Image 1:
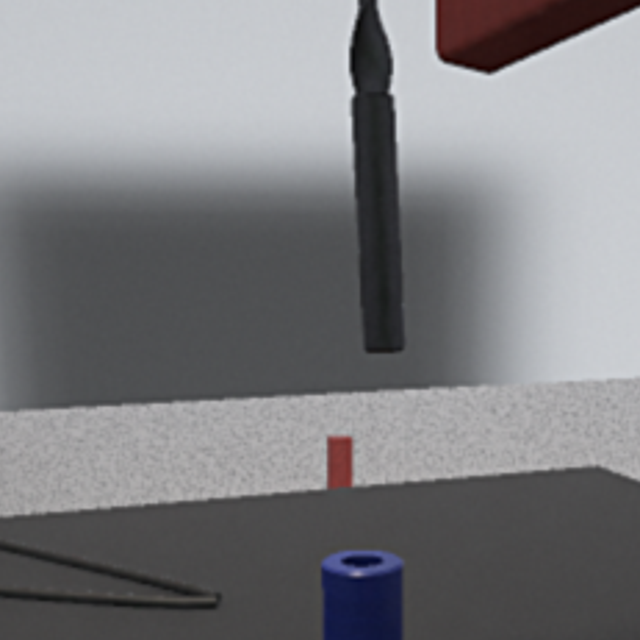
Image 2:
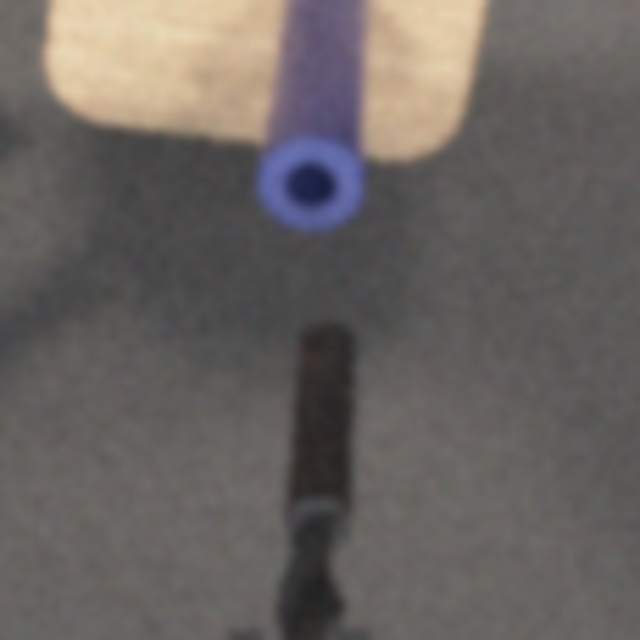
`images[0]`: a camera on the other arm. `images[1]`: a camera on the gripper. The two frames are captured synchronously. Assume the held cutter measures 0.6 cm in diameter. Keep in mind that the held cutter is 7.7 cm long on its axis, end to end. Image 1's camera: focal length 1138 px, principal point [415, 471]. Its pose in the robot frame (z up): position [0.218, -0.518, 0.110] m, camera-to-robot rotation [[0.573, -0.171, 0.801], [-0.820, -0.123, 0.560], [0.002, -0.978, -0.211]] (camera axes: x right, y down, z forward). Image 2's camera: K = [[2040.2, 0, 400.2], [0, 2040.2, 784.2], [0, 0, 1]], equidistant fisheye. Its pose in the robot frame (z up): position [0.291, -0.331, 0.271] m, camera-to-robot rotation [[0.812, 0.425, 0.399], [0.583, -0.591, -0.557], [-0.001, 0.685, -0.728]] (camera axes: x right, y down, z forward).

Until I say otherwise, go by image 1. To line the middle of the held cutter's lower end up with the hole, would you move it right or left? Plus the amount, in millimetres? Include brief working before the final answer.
Leading end at [384, 351], hole at [362, 560]
Gap along the axis ≈ 29.8 mm
Pushed straight in, it lands at [385, 555]
Its miss has a component of 22.7 px right
Scale that way ≈ 6.88 px/mm
Offset = 22.7 / 6.88 = 3.3 mm
Answer: left, 3.3 mm

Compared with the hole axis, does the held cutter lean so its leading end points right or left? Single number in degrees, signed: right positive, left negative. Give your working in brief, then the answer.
Leading end at [384, 351]
30 mm back along its center line: [374, 129]
If it were straight, that would be at [383, 129]
The difference has a component of 9.6 px left
At about 7.38 px/mm, that's 9.6 / 7.38 = 1.3 mm
Its rear end leans asin(1.3 / 30) = 2° that way, so its leading end points right
Answer: 2

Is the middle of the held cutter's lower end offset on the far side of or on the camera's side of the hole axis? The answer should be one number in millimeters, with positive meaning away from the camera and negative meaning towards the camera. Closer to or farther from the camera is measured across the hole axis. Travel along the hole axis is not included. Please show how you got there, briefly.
Image 1: leading end at [384, 351], hole at [362, 560]
Image 2: leading end at [328, 343], hole at [310, 185]
Let g be the gap along the axis, d the offset away from image 1's camera, and s the offset to the right in image 1
s ≈ 3.3 mm
In image 1 it looks 29.3 mm out along the axis: 0.96 g + 0.29 d = 29.3
In image 2 it looks 3.1 mm across the axis (right is positive): 0.99 d + 0.12 s = 3.1
Solving: g = 29.7 mm, d = 2.7 mm
Answer: 2.7
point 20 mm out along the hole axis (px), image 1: [361, 423]
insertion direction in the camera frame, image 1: [0.00, 0.98, 0.21]
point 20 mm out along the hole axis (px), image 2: [303, 270]
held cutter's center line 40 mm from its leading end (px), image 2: [314, 566]
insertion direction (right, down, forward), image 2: [0.00, -0.69, 0.73]
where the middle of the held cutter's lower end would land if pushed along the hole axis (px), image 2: [336, 210]

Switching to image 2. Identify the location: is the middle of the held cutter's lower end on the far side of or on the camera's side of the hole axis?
far side

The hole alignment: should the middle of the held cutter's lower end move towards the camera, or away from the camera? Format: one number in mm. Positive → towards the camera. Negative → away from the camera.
3.0
